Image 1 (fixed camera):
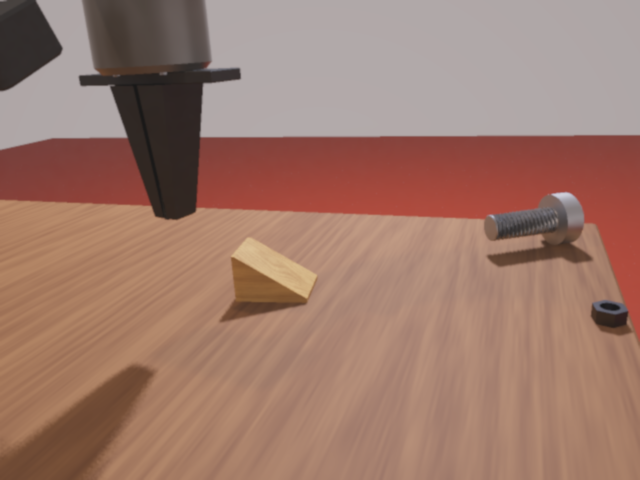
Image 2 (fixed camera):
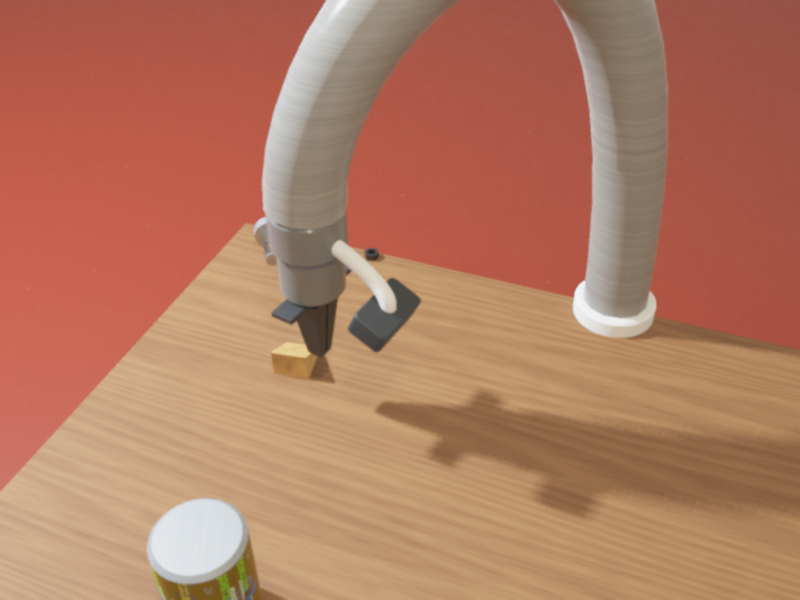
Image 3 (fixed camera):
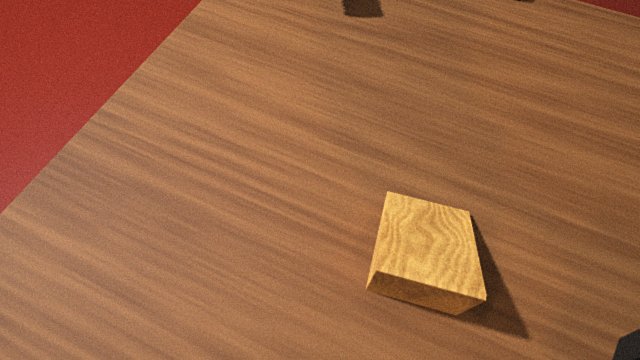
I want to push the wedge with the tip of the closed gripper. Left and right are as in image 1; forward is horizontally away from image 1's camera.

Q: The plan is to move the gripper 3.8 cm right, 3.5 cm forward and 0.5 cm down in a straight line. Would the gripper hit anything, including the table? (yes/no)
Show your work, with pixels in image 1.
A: Path of the gripper's tip: [176, 216] to [248, 204]
Height above the table: 6.4 cm to 6.0 cm
Nothing is in the way.
Answer: no
